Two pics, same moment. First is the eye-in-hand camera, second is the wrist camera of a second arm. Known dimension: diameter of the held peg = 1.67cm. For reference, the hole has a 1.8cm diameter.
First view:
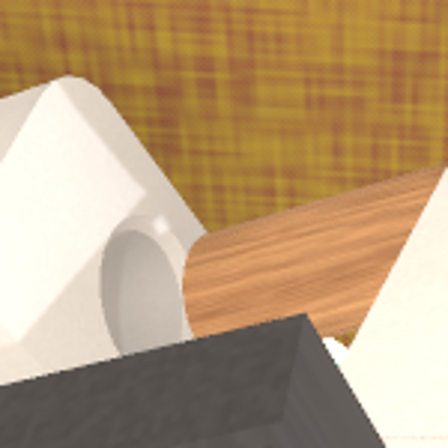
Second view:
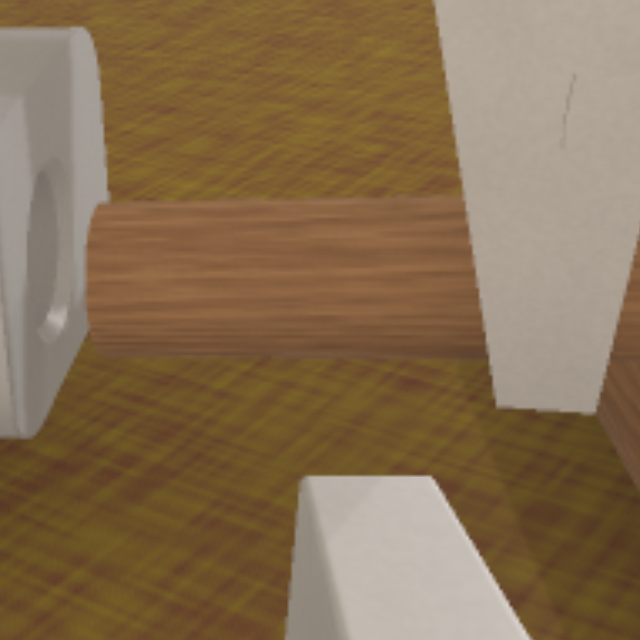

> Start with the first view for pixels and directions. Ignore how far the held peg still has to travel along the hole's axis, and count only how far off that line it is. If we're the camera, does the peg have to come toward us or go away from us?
toward us

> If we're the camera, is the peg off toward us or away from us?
away from us

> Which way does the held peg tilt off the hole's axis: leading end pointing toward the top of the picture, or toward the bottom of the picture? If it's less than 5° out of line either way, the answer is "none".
none

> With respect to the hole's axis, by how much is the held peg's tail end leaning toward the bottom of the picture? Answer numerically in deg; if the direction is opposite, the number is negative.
1.2
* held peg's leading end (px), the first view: (220, 297)
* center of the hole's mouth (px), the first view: (152, 296)
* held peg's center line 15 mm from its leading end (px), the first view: (323, 268)
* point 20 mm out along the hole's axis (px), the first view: (292, 252)
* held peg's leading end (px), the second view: (103, 279)
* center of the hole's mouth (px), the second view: (52, 249)
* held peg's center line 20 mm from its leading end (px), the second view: (288, 278)
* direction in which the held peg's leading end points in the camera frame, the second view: [-0.96, 0.01, 0.26]
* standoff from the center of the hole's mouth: 6.8 mm
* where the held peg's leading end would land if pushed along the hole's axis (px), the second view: (42, 277)
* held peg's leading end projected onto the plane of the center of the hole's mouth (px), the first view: (174, 312)

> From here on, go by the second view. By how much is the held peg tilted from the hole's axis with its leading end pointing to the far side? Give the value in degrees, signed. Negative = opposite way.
0.7
